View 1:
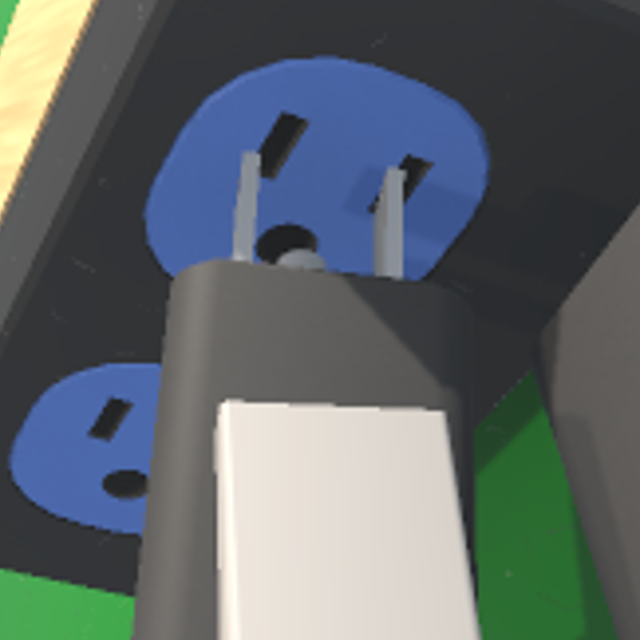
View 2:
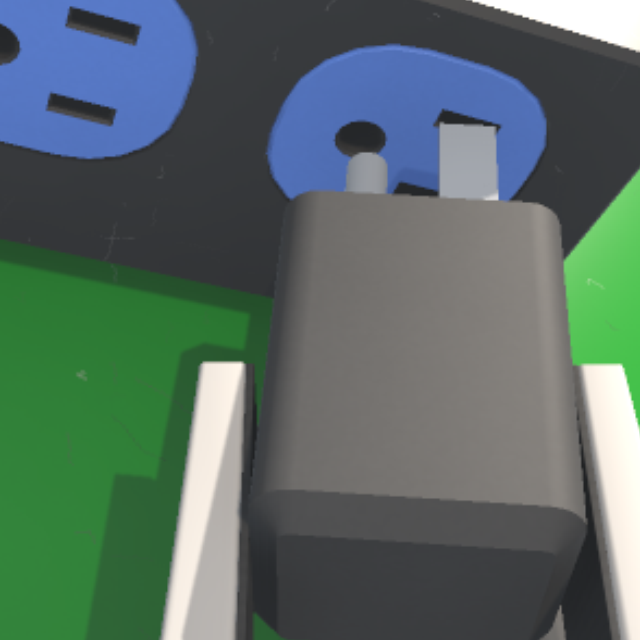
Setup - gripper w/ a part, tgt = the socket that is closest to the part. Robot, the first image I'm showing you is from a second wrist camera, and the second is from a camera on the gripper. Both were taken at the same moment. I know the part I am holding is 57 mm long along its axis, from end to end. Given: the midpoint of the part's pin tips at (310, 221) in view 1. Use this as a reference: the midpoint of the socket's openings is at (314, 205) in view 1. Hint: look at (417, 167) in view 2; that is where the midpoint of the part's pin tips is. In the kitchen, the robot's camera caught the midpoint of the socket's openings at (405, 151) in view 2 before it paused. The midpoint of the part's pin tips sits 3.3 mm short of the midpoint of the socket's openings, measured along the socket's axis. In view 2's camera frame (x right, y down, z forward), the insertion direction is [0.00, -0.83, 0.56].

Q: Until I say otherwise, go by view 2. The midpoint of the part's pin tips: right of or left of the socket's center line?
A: Right
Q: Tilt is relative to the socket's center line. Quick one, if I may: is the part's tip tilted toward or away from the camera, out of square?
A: Away
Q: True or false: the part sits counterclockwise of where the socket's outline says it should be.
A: True.
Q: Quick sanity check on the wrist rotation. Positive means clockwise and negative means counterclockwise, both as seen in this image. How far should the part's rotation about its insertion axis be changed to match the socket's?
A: 19°
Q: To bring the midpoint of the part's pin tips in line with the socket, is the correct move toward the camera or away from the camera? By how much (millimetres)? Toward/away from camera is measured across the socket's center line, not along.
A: 0.5 mm away
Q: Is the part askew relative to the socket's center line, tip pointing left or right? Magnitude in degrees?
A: 3° right
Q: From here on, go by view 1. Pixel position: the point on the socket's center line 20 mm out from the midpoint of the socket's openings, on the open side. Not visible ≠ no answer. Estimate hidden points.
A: (327, 367)
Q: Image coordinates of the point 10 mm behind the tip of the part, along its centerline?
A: (306, 305)
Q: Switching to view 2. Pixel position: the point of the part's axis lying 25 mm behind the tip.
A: (413, 325)
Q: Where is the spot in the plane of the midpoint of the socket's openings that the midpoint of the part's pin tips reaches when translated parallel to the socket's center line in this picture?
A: (415, 147)
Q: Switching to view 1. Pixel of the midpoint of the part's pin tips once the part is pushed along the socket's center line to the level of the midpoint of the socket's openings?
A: (308, 196)
